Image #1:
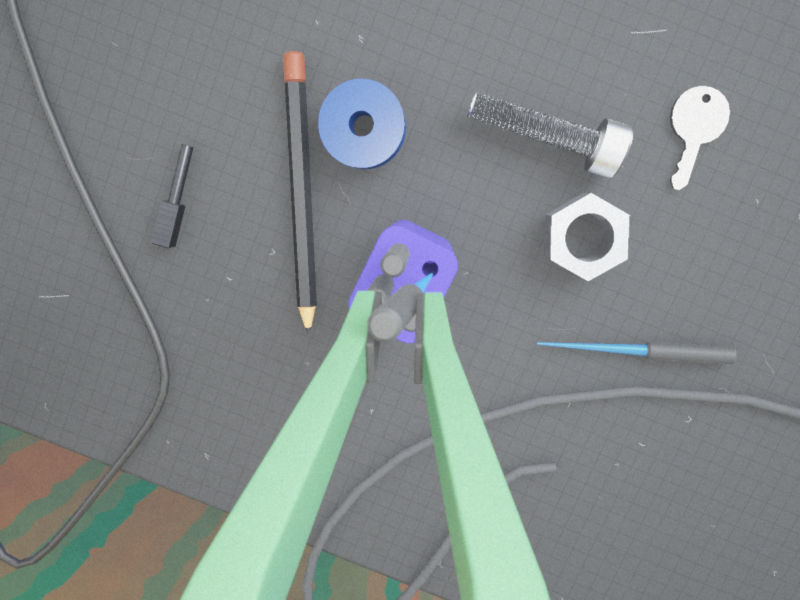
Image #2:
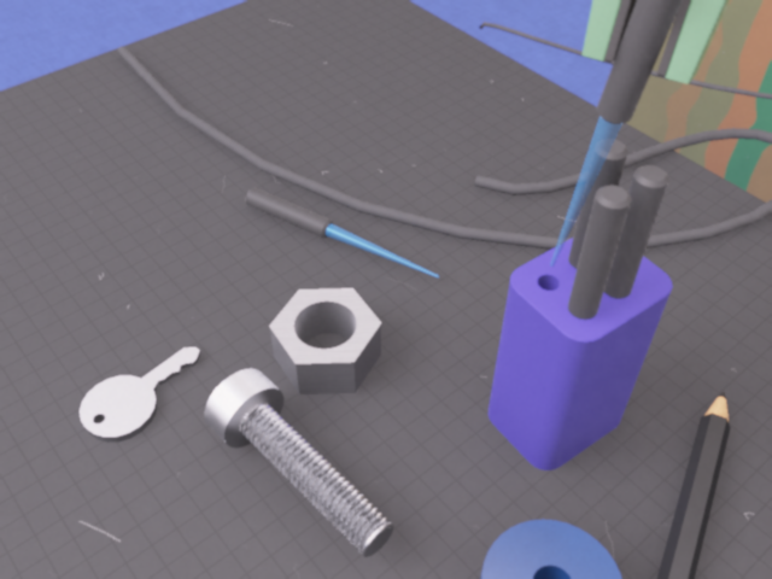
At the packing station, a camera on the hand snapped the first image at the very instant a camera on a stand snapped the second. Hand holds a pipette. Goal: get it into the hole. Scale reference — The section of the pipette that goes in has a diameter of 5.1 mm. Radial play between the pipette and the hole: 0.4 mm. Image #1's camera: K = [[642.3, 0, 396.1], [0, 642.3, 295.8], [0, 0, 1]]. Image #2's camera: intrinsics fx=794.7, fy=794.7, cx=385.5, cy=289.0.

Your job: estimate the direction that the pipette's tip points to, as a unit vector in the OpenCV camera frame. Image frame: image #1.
[0.17, -0.16, 0.97]
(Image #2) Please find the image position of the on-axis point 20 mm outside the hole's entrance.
(560, 227)
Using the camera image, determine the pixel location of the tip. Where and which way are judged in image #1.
(431, 274)
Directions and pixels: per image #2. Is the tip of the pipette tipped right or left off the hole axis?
Left
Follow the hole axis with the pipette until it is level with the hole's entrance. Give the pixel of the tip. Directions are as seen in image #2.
(549, 278)
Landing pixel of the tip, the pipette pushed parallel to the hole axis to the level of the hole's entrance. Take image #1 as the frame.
(431, 273)
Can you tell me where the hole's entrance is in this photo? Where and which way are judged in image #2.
(548, 282)
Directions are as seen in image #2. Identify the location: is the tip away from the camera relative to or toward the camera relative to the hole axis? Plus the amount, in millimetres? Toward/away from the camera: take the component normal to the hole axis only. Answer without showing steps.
Away, 2 mm
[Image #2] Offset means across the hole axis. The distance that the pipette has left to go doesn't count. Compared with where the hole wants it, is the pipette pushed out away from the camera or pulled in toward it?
Pushed out
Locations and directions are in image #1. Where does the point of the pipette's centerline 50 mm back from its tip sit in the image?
(410, 297)
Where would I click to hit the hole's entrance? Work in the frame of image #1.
(430, 269)
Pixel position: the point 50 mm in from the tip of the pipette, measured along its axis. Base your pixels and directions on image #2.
(614, 112)
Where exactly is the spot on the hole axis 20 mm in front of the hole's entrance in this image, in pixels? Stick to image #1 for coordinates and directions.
(430, 275)
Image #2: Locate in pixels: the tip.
(551, 265)
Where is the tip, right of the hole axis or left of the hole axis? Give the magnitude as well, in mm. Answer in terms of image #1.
0 mm
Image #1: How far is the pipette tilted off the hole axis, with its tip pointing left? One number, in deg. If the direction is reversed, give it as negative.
-7
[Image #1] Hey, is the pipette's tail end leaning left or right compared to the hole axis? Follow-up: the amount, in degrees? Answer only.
Left, 7°
